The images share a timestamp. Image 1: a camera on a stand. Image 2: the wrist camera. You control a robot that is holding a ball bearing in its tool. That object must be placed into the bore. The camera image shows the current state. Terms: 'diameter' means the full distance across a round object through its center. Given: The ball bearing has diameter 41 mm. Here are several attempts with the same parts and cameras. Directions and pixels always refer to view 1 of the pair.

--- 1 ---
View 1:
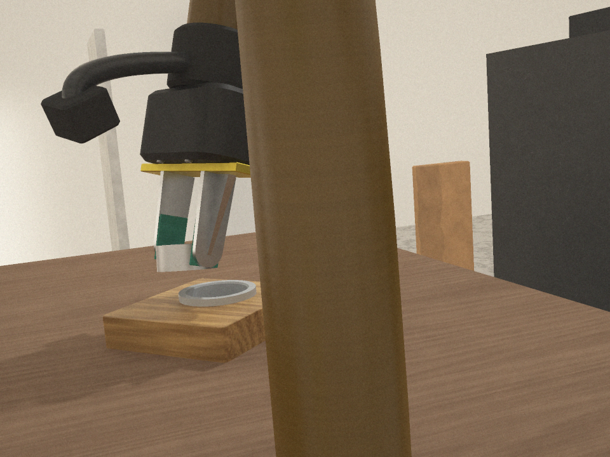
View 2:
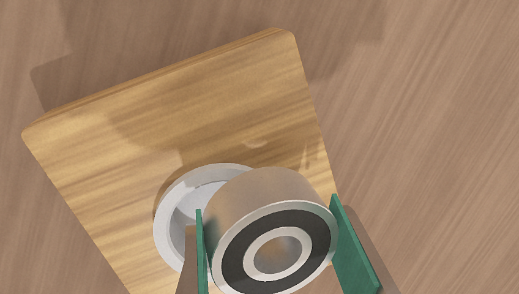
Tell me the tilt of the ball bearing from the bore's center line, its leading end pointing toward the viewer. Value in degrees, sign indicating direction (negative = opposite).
10
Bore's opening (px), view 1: (217, 289)

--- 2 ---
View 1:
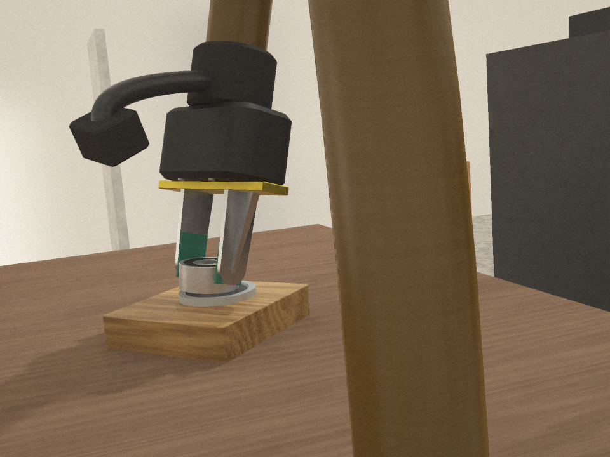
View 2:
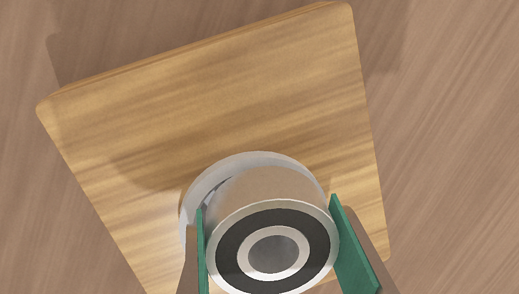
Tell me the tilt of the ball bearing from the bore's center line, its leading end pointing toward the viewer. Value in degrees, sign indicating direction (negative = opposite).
1
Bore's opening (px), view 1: (217, 289)

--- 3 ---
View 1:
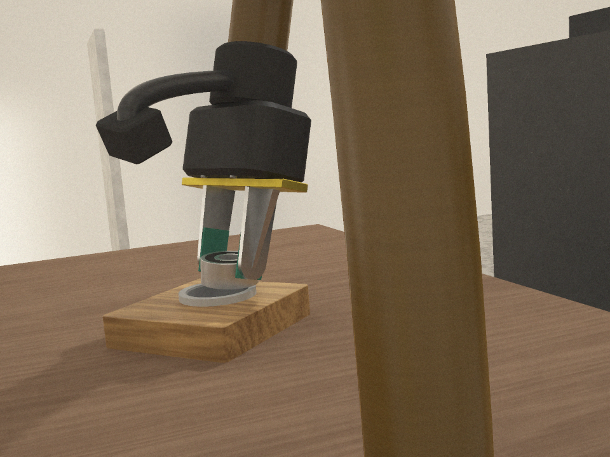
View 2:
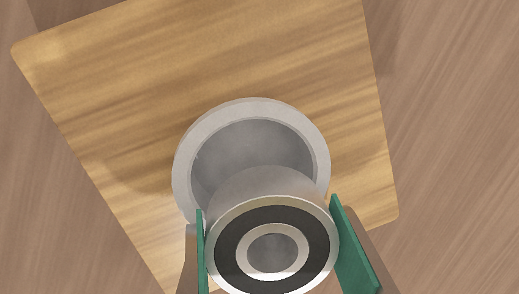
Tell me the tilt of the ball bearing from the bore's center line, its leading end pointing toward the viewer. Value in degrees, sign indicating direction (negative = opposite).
-3
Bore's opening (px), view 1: (217, 289)

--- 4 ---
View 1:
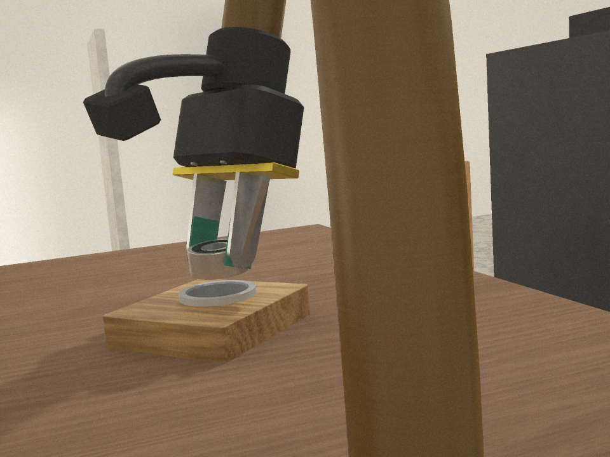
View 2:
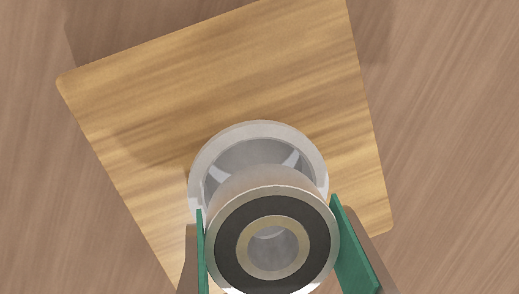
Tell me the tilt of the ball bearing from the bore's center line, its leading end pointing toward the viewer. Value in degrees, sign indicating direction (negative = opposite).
-4
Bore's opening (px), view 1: (217, 289)

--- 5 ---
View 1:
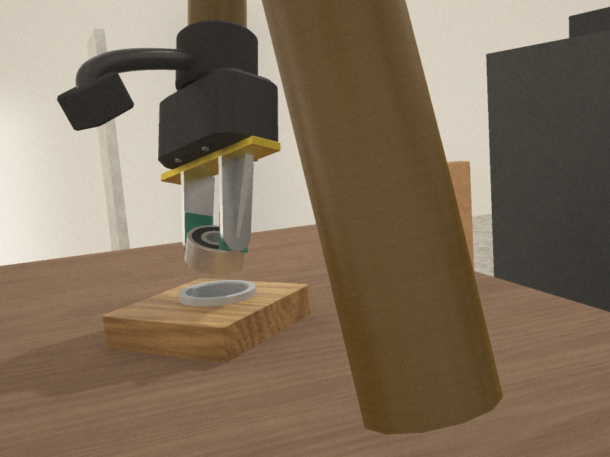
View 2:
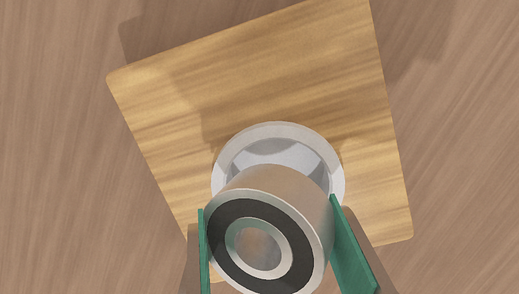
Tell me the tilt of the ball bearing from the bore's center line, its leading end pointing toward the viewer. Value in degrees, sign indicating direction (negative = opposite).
-17
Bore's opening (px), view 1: (217, 289)
